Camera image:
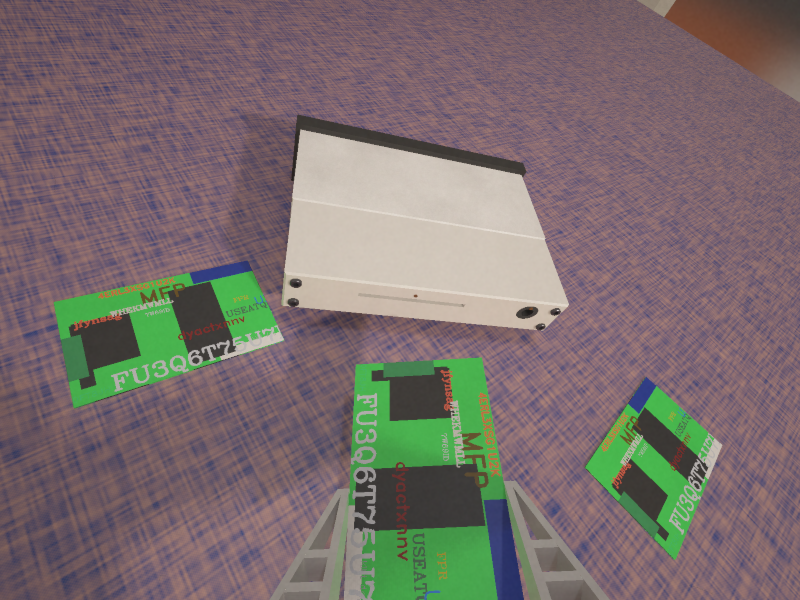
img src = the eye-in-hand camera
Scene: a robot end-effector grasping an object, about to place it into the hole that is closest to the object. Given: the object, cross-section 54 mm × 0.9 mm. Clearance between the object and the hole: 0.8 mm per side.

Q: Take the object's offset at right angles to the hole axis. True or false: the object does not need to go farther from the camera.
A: False
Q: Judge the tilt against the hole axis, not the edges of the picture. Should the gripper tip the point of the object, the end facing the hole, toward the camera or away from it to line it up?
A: Toward the camera
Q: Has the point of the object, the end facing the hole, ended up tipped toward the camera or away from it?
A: Away from it
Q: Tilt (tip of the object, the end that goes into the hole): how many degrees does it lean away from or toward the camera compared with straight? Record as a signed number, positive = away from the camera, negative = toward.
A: 4.2°
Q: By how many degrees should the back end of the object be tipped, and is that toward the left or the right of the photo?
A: 2.3°, toward the right.
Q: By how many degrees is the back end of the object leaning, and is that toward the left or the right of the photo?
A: 2.3°, toward the left.
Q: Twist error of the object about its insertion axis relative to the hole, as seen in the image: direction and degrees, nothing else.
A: counterclockwise 19.2°
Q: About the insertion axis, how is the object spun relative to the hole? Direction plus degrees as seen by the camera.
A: CCW 19.2°
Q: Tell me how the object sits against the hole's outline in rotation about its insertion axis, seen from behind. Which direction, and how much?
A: Counterclockwise, 19.2 degrees
